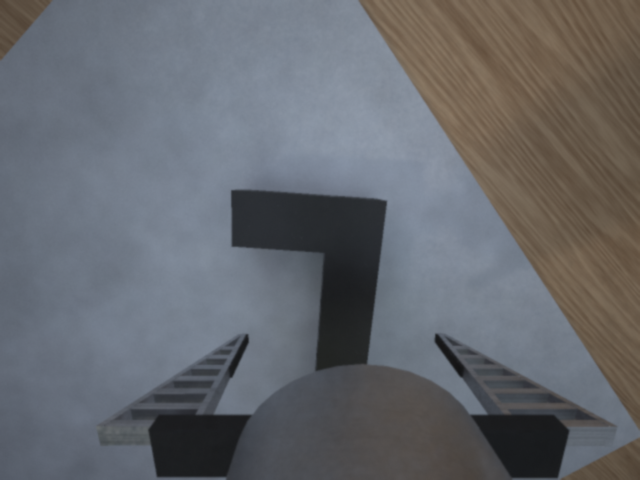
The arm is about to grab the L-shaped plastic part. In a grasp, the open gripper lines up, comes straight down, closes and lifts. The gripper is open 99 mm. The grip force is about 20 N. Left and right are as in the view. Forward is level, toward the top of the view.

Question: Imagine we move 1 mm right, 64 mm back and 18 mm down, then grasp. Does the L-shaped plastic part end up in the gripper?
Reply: Yes.

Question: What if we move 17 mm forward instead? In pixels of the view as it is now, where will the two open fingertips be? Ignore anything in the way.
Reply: (247, 309) and (437, 308)

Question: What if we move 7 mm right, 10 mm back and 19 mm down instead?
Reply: (270, 334) and (431, 333)
